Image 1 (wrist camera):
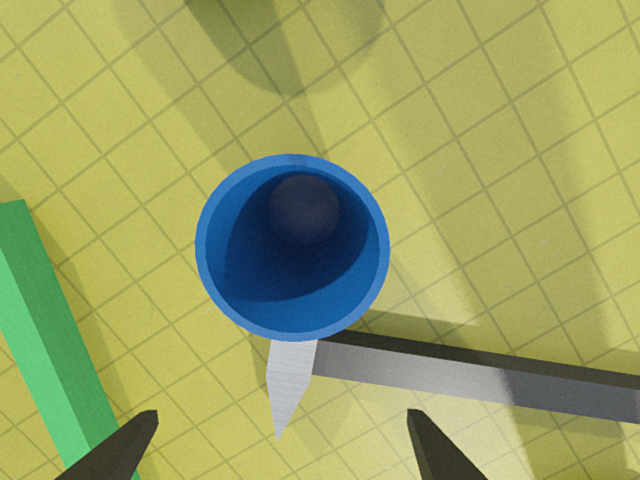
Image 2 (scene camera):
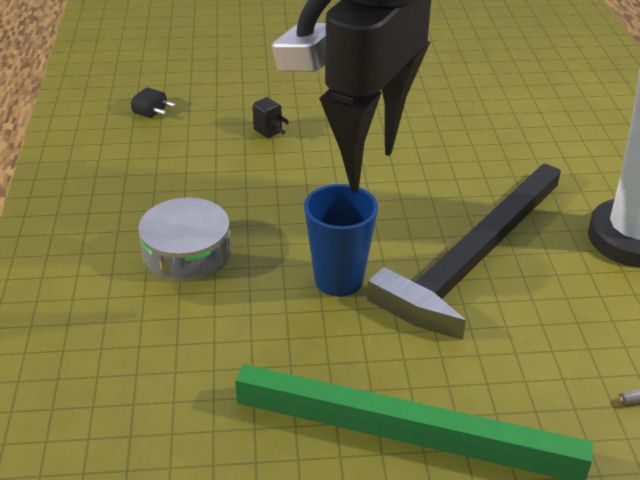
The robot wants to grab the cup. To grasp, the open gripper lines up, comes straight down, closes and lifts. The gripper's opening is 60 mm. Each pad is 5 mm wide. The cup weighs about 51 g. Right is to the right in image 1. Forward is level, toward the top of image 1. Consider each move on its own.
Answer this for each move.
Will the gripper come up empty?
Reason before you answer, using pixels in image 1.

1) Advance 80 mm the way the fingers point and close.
Open fingertips: [232, 292] and [368, 291]
Their height above the table: 52 mm
Way in: clear.
The fingers overlap it by 36 mm from their tips.
They meet a corner or a slope.
That's too steep for friction to hold.
Answer: Yes.

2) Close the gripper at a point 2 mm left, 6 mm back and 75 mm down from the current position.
Open fingertips: [224, 309] and [363, 308]
Their height above the table: 56 mm
Way in: clear.
The fingers overlap it by 31 mm from their tips.
They meet a corner or a slope.
That's too steep for friction to hold.
Answer: Yes.
